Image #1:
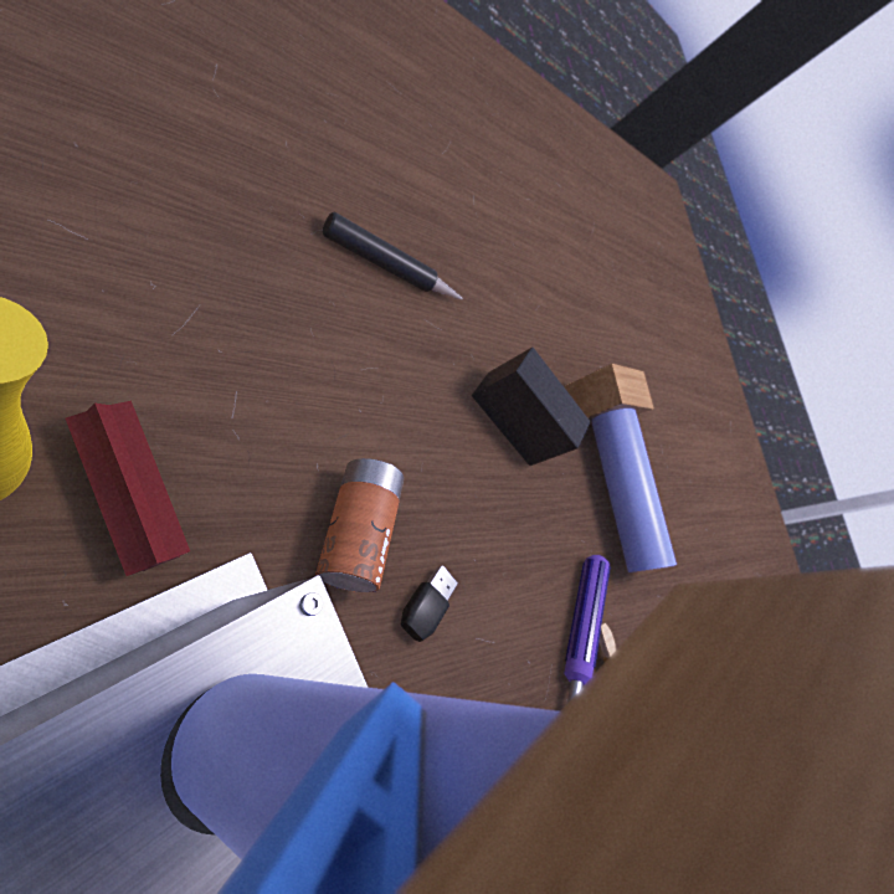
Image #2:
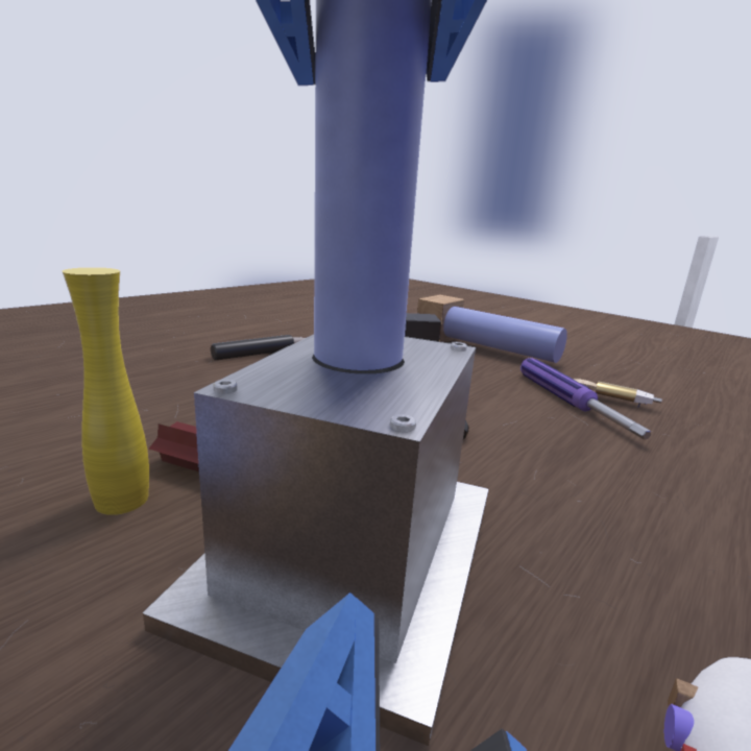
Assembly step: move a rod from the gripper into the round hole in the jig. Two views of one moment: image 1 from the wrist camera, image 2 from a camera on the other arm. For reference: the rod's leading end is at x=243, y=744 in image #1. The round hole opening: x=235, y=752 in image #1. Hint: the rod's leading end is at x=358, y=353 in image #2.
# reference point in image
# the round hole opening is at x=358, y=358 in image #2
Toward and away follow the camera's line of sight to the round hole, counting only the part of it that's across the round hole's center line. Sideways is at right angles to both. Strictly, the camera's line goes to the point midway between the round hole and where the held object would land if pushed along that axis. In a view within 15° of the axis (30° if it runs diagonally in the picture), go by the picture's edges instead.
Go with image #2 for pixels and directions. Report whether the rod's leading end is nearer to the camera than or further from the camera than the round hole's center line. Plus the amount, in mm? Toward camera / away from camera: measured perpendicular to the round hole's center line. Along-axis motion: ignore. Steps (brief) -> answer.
Image #2: tip at x=358, y=353, round hole at x=358, y=358
Image #1: tip at x=243, y=744, round hole at x=235, y=752
Let g be the gap along the axis, d the offset away from image #2's camera, and s the offset to the right in image #2
s ≈ -0.1 mm
In image #2 it looks 1.7 mm out along the axis: 0.95 g + 0.3 d = 1.7
In image #1 it looks -1.9 mm across the axis (down is positive): -0.94 d + 0.34 s = -1.9
Solving: g = 1.2 mm, d = 2.0 mm
Answer: Further, 2.0 mm
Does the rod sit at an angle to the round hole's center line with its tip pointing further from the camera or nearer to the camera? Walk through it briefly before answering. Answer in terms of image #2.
If it were straight, the rod would be seen about 73° from end-on
It's seen about 70° from end-on
Its back end leans 73 - 70 = 3° nearer to the camera, so its tip points further from the camera
Answer: Further
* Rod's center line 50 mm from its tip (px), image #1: x=347, y=791
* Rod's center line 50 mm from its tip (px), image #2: x=365, y=192
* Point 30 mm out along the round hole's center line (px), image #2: x=363, y=265
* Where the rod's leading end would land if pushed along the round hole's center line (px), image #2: x=358, y=356
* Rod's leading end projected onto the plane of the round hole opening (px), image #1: x=241, y=744
